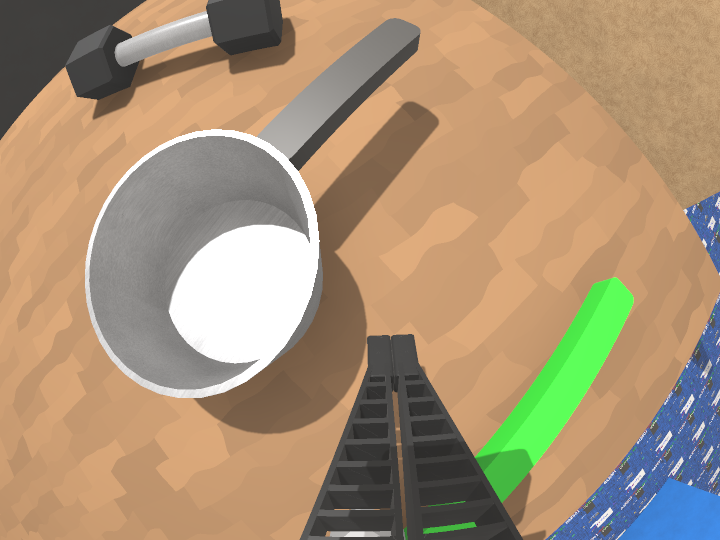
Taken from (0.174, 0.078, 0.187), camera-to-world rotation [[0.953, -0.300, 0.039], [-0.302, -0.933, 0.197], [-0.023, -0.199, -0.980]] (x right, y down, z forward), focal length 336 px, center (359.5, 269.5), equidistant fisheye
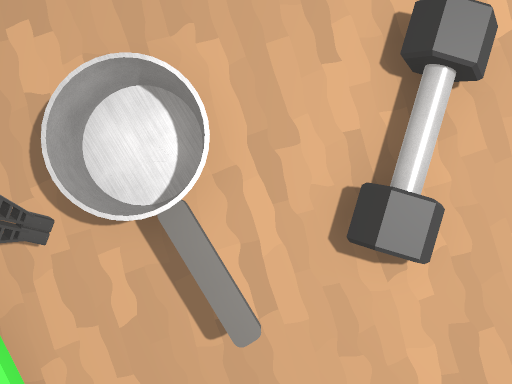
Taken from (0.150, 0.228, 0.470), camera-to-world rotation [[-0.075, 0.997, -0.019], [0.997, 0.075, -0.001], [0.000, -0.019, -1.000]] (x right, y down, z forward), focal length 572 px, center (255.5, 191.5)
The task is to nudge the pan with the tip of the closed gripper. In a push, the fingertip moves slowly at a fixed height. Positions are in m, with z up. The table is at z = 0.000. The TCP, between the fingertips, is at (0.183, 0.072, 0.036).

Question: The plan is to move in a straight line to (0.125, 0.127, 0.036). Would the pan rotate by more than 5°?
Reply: No

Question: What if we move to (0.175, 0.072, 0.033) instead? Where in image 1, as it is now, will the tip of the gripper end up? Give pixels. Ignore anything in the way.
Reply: (374, 349)

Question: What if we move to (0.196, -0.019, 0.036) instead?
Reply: (470, 504)
